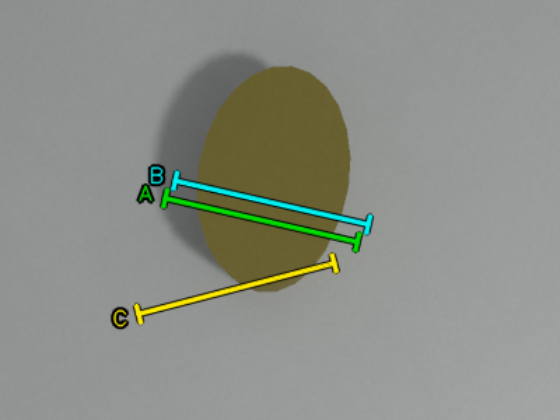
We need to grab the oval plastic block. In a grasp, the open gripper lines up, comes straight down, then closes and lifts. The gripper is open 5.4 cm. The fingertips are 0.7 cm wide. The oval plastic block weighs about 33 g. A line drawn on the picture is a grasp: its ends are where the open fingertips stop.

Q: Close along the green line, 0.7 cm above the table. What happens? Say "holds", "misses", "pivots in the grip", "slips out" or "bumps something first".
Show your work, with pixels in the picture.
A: Open fingertips: (165, 198) and (357, 241)
Way in: clear.
The fingers overlap it by 1.4 cm from their tips.
Width at the pads: 3.7 cm
Once gripped, the pads press on it about 5° from head-on.
Weight: about 33 g
Center of mass: (274, 183), 1.0 cm horizontally from the middle of where it's gripped
The pads can hold that.
Answer: holds
